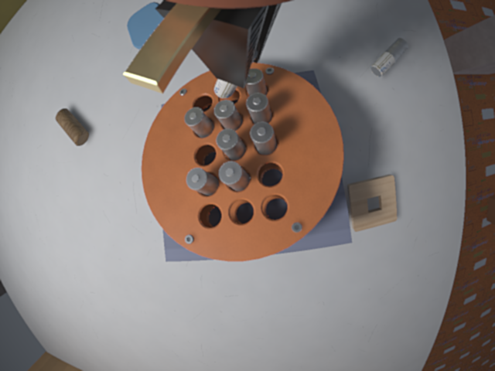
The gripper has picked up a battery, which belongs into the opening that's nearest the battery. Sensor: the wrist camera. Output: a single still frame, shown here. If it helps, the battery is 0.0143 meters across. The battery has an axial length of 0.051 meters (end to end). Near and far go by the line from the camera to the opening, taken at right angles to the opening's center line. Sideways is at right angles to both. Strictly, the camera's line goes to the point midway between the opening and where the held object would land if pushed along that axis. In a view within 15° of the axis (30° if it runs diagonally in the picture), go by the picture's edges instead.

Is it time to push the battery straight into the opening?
No. Tilt the battery's rear end 24° to the left and 20° further from the camera, pivoting on its tip. Move the battery 1 mm to the right and 1 mm further from the camera. Then slide it straight in.
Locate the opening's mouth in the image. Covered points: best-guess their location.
(229, 96)
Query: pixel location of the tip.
(223, 89)
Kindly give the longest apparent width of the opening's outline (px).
21 px
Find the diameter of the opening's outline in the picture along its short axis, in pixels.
17 px
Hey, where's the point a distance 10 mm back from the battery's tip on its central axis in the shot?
(227, 83)
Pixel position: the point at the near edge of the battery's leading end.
(226, 98)
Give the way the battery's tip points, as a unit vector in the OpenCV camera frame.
[-0.32, 0.07, 0.95]
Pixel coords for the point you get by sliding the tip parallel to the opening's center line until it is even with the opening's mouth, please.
(228, 98)
